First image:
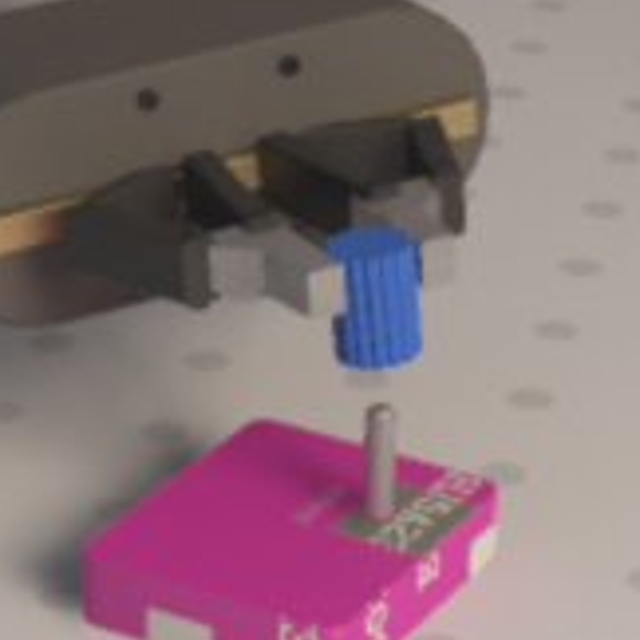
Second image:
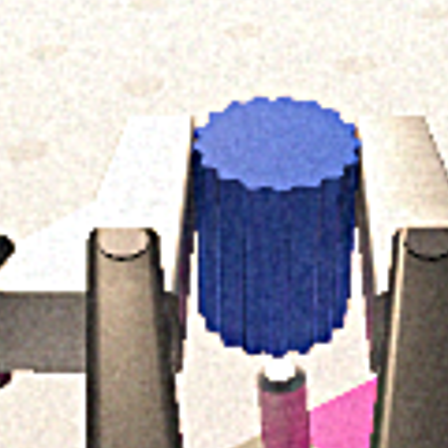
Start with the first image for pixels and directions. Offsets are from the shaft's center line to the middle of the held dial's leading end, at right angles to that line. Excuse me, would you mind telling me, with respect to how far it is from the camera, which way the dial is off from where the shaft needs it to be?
Too far from the camera

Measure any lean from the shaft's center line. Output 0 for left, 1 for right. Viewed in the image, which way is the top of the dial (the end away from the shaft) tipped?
0

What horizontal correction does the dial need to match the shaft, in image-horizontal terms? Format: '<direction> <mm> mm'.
right 1 mm

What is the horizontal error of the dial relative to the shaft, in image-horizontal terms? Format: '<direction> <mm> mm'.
left 1 mm
